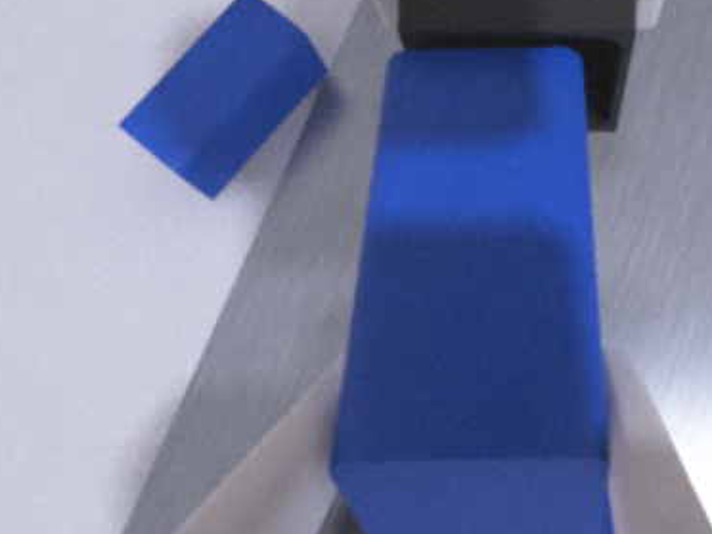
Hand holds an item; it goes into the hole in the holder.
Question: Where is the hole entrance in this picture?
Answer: (521, 88)

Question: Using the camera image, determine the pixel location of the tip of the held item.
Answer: (490, 125)

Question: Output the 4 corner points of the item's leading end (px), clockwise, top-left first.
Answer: (383, 50), (583, 46), (578, 187), (413, 191)

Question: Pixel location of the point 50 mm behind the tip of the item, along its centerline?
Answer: (483, 367)

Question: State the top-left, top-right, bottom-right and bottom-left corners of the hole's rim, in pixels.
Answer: (410, 37), (624, 36), (608, 128), (440, 129)

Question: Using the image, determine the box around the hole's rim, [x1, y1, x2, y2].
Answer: [410, 36, 624, 129]

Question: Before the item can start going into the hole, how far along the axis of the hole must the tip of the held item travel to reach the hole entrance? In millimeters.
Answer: 6.8 mm

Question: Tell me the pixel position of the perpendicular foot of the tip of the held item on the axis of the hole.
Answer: (521, 124)

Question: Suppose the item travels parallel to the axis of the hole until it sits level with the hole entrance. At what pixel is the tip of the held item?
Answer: (490, 89)

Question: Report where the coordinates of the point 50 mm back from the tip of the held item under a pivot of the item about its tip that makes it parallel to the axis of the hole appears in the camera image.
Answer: (488, 407)

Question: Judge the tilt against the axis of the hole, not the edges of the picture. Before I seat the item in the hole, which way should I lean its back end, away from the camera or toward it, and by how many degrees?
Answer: Away from the camera, by 23.9 degrees.

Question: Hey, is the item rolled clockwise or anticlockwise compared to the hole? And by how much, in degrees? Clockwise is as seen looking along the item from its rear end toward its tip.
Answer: 0.0 degrees

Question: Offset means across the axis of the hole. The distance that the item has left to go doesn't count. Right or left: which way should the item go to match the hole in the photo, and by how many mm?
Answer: Right, 5.5 mm

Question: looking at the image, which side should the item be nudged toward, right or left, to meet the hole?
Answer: right
